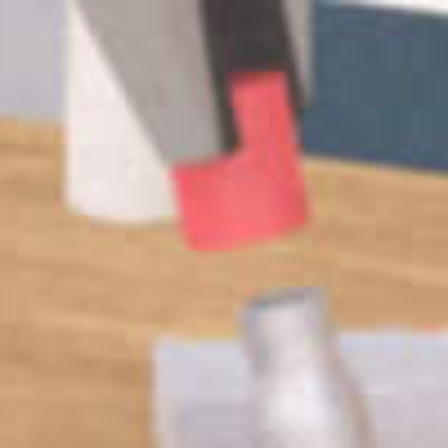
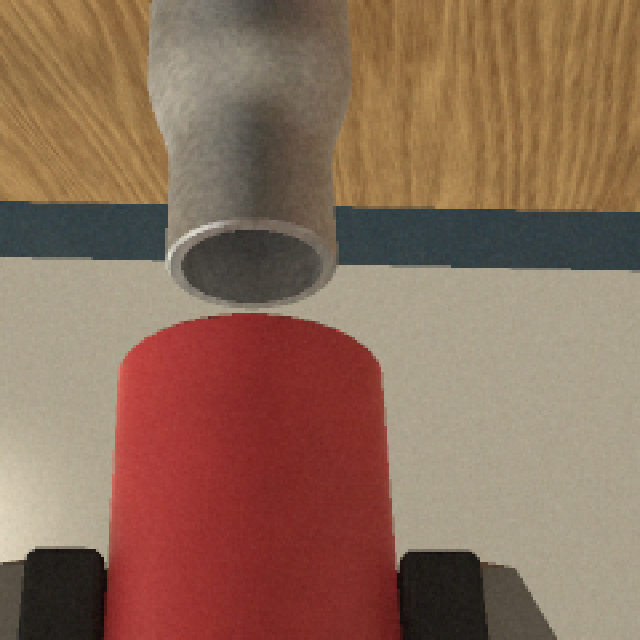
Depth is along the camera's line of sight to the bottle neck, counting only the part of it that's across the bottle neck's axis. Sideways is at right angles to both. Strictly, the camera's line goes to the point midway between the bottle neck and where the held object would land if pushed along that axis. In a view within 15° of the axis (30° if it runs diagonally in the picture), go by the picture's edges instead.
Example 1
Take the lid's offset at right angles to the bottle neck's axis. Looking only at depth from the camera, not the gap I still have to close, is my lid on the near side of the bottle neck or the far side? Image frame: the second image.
It's on the near side.
